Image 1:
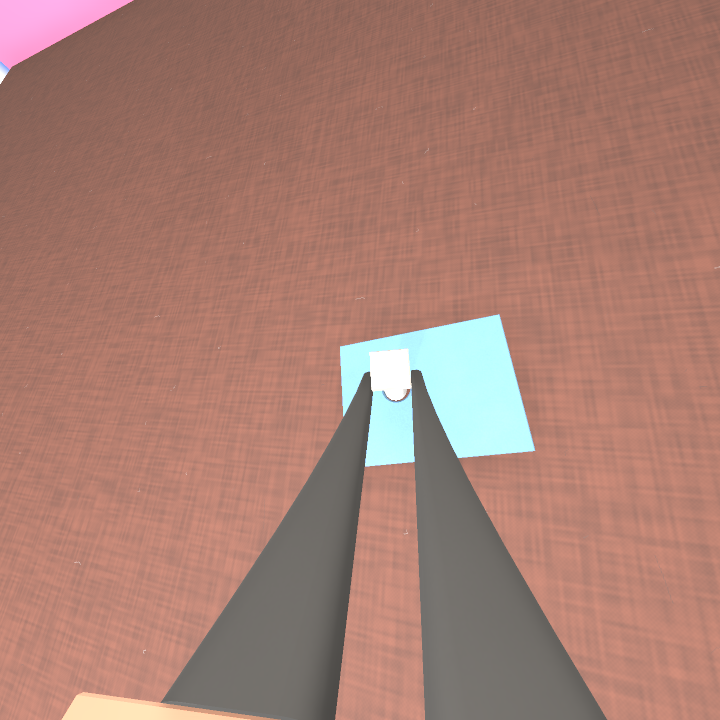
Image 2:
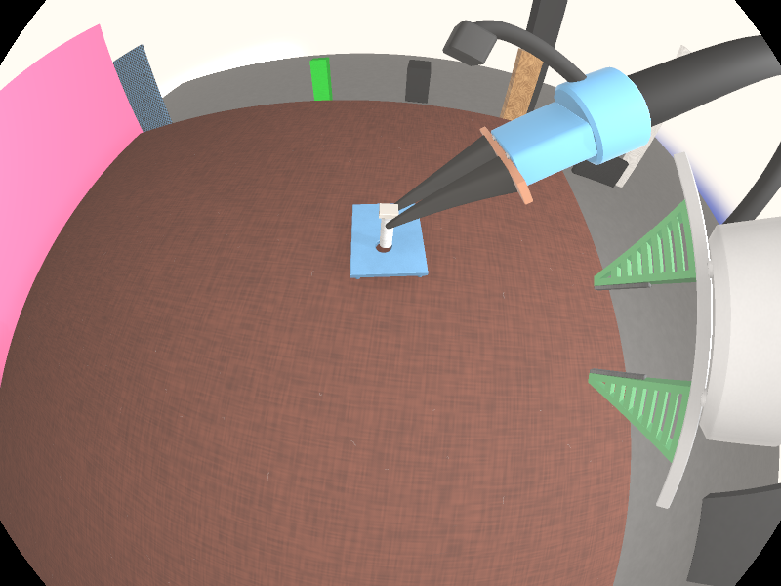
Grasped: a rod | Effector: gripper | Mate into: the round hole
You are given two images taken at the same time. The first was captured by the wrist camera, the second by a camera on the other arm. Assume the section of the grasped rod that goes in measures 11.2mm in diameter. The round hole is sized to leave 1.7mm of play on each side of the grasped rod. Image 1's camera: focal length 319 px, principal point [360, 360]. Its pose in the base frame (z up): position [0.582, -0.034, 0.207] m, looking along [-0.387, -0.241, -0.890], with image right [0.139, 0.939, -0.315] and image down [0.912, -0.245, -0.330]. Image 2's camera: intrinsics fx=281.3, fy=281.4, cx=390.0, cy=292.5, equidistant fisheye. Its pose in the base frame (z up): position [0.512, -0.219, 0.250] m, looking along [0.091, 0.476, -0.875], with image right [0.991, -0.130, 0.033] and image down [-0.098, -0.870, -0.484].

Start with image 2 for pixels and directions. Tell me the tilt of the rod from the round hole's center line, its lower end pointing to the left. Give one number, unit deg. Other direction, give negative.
+3
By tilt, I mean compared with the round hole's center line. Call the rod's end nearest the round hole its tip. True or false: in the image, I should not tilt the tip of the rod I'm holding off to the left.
True
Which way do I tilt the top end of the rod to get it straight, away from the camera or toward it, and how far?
Toward the camera, 9 degrees
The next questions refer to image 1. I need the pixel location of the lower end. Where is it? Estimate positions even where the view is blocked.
[395, 389]
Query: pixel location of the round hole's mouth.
[396, 387]
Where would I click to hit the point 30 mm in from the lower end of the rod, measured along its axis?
[391, 374]
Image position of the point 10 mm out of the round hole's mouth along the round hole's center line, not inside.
[392, 382]
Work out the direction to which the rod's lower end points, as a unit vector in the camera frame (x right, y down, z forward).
[0.17, 0.30, 0.94]
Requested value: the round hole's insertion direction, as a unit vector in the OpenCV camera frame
[0.31, 0.33, 0.89]
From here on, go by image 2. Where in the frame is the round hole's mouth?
[383, 245]
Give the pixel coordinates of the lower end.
[385, 244]
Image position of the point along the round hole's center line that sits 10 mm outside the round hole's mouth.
[383, 238]
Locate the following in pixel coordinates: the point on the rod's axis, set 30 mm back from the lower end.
[388, 217]
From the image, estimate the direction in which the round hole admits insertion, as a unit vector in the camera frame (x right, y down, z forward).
[-0.03, 0.48, 0.87]
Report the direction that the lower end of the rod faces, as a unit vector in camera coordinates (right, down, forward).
[-0.08, 0.61, 0.79]
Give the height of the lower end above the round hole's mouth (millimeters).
3 mm
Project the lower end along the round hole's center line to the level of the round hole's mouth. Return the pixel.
[385, 245]
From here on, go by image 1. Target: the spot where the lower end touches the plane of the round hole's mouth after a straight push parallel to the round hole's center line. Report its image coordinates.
[396, 390]
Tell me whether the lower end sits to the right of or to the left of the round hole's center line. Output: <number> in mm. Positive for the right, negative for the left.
0
